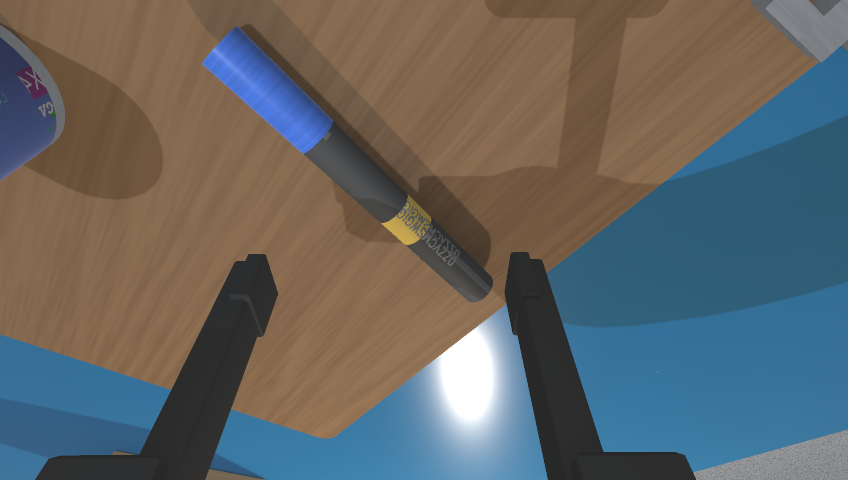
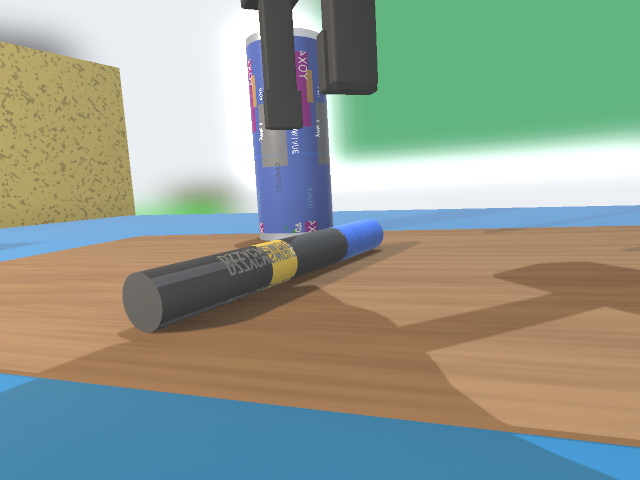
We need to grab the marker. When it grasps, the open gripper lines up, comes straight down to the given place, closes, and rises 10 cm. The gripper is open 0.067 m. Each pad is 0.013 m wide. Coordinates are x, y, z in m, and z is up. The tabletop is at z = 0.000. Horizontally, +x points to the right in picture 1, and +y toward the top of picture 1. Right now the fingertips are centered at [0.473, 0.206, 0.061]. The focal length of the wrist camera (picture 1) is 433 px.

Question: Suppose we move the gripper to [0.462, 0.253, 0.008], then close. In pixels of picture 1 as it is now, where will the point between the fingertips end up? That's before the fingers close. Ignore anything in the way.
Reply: [356, 44]

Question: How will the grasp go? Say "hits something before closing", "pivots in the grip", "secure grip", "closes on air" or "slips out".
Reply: hits something before closing
